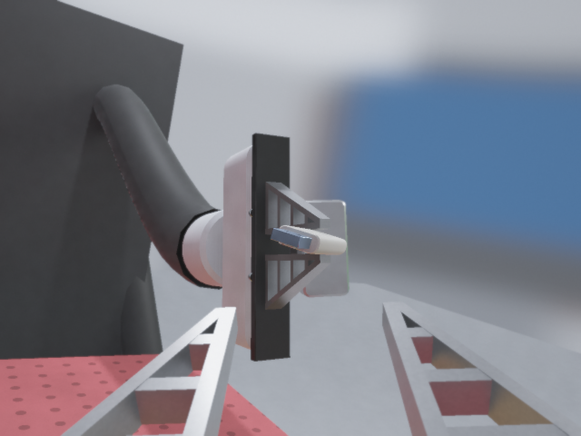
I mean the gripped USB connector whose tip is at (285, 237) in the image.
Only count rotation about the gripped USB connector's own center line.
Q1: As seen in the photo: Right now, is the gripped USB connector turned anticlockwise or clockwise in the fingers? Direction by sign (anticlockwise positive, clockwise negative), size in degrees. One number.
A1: -18

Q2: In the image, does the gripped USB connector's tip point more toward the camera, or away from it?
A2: Toward

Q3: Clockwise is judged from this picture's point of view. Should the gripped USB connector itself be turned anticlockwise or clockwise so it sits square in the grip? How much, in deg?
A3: Anticlockwise, 18 degrees
